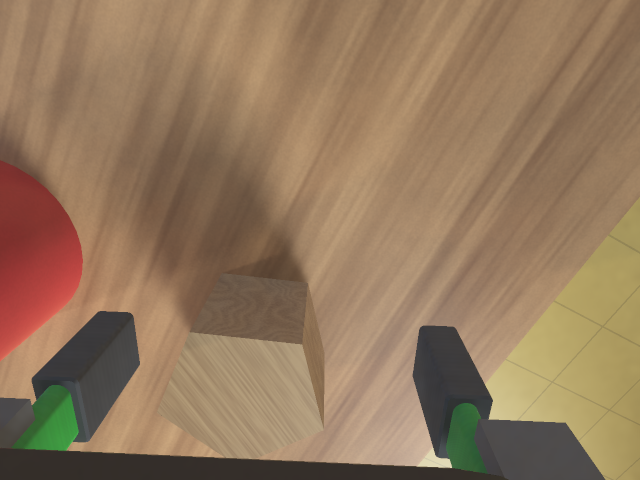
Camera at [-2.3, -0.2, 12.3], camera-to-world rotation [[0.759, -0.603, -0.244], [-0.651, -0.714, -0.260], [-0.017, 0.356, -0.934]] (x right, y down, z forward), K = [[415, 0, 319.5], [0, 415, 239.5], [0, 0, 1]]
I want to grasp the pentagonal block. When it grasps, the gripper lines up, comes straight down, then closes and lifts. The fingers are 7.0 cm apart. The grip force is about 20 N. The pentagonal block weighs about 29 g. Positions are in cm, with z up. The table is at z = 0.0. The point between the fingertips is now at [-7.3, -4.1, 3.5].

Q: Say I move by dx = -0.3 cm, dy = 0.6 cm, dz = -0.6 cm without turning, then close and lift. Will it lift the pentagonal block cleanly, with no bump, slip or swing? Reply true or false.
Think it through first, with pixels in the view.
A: Open fingertips: [123, 317] and [388, 329]
Their height above the table: 2.8 cm
Way in: clear.
The fingers overlap it by 0.6 cm from their tips.
Width at the pads: 3.1 cm
Once gripped, the pads press on it about 20° from head-on.
Weight: about 29 g
Center of mass: [252, 359], 1.8 cm horizontally from the middle of where it's gripped
The pads can hold that.
Answer: true
